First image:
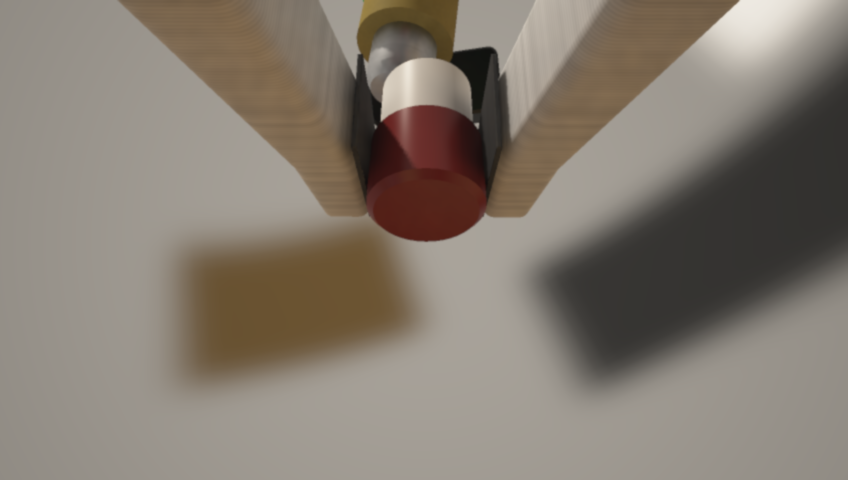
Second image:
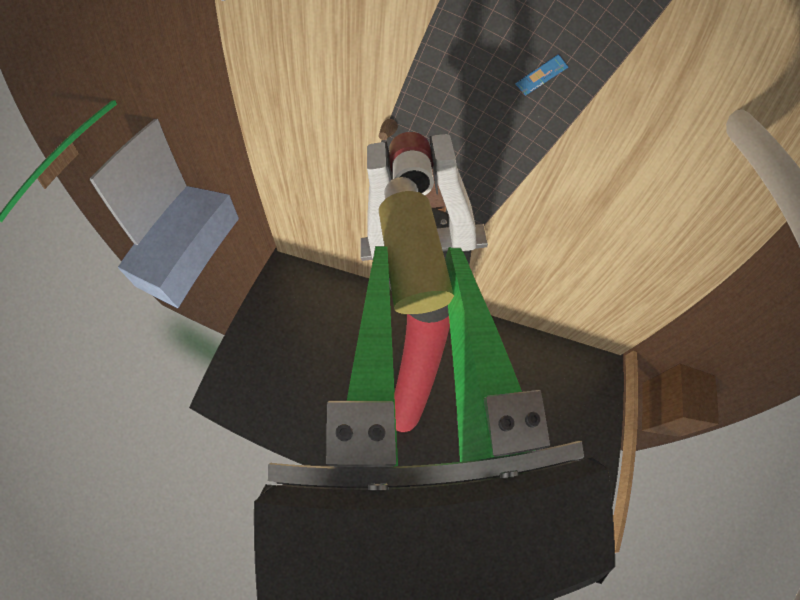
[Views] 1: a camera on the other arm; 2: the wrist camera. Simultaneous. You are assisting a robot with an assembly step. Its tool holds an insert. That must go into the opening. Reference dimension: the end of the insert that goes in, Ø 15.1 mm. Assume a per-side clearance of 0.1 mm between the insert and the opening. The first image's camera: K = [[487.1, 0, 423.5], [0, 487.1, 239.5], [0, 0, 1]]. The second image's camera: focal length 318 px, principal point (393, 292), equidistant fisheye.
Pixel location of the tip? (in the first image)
(397, 91)
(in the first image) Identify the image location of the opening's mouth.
(426, 95)
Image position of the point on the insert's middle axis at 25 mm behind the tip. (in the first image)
(411, 8)
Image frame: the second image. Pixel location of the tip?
(399, 186)
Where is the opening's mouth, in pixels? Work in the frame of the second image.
(413, 183)
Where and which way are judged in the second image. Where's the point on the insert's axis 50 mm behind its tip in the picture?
(420, 286)
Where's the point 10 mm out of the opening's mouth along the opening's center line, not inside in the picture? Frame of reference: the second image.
(415, 197)
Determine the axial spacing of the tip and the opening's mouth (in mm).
3.6 mm
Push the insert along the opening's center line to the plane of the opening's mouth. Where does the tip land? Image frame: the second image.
(399, 181)
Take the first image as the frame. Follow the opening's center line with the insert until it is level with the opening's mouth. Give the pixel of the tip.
(397, 102)
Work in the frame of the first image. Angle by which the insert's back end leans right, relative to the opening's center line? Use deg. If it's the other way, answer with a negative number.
5.5
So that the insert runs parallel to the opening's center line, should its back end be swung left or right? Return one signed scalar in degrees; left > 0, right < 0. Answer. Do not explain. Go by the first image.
5.5
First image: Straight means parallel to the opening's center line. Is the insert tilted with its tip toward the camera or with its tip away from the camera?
It's tilted 10.3° with its tip away from the camera.
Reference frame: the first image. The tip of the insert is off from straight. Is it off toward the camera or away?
away
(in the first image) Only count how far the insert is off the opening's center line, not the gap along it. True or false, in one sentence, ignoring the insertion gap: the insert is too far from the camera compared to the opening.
True, it is too far from the camera.
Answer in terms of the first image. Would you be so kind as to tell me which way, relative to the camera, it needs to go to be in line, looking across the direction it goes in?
Toward the camera
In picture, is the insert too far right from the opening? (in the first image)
No
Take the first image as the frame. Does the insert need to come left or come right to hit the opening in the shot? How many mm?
Right, 6.4 mm
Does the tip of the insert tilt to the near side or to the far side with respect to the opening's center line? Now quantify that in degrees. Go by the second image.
Near side, 9.6°
